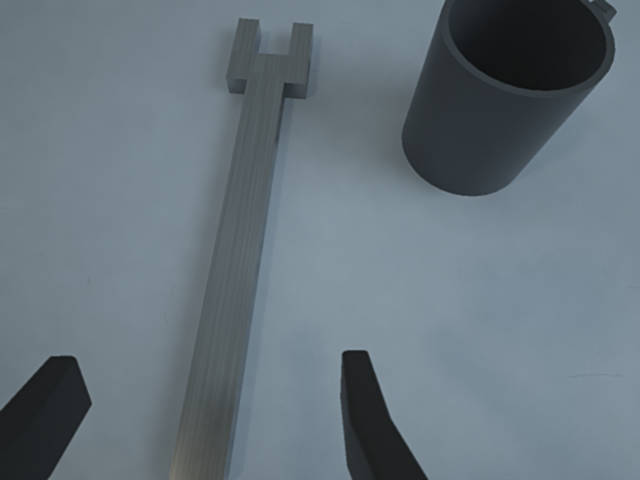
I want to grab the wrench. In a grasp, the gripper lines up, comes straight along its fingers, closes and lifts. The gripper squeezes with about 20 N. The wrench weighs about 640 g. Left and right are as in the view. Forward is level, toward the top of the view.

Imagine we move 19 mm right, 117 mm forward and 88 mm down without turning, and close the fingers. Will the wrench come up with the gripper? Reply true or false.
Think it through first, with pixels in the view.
Open fingertips: (251, 163) and (360, 162)
Their height above the table: 12 mm
Way in: a finger hits the wrench at (248, 183).
Answer: false

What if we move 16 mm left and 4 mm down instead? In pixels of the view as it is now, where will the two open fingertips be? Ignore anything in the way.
(25, 382) and (274, 377)

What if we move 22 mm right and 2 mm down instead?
(182, 382) and (430, 377)

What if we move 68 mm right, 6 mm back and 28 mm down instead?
(364, 411) and (563, 406)

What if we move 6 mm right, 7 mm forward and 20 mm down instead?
(145, 361) and (355, 357)

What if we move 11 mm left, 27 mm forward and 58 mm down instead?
(147, 317) and (300, 314)

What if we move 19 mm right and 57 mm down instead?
(218, 392) and (381, 389)
